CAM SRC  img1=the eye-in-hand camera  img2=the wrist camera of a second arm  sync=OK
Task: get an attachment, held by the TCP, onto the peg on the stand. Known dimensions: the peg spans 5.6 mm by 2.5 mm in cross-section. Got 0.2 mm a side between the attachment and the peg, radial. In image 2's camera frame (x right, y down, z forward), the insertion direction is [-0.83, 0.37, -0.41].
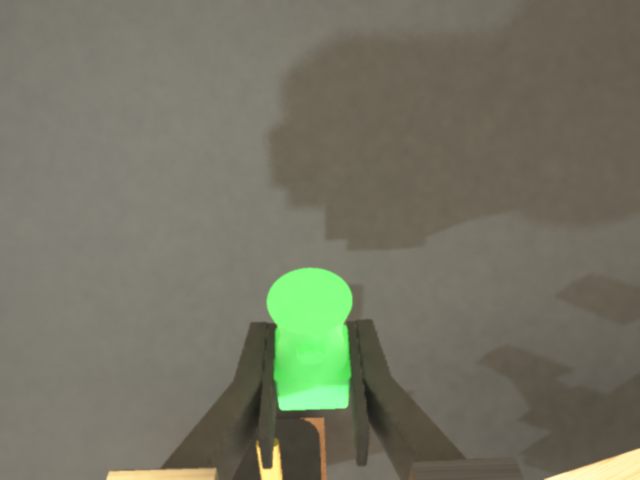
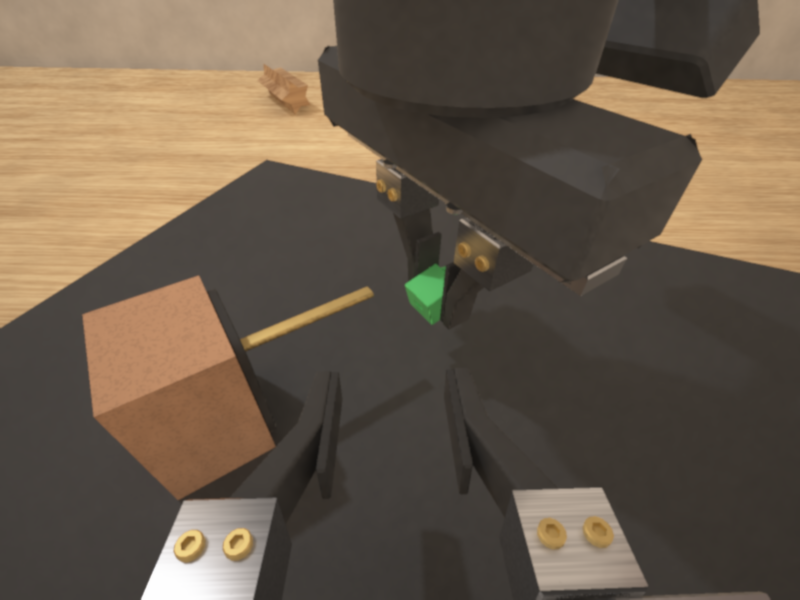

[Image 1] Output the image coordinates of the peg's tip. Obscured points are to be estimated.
(267, 442)

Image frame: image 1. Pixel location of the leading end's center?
(313, 382)

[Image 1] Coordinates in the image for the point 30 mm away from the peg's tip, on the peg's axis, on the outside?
(257, 362)

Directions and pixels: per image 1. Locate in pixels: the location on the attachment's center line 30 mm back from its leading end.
(310, 317)

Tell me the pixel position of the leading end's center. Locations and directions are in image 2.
(418, 304)

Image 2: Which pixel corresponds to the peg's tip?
(370, 291)

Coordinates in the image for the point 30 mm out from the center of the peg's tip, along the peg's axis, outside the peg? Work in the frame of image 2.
(430, 266)

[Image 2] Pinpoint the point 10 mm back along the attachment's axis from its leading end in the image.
(437, 291)

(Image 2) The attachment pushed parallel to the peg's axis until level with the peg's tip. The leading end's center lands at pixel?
(386, 319)

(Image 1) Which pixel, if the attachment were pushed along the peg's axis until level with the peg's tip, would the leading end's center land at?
(314, 420)

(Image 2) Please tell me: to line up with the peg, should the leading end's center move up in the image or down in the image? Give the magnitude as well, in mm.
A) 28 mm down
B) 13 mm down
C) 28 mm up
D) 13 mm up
D

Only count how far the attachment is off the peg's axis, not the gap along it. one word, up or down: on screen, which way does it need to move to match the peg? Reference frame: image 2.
up

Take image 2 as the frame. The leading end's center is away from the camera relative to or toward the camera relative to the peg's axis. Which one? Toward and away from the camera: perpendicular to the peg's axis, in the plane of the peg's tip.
Toward

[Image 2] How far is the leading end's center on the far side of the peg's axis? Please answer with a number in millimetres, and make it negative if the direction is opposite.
-3

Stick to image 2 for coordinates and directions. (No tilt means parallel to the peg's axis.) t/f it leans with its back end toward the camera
true

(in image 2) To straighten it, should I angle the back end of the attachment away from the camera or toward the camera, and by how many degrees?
Away from the camera, 11 degrees

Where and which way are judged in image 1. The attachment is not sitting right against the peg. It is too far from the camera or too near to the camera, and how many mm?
Too far from the camera, by 5 mm.

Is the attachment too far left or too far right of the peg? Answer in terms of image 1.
right

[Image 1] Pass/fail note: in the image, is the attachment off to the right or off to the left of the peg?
Off to the right
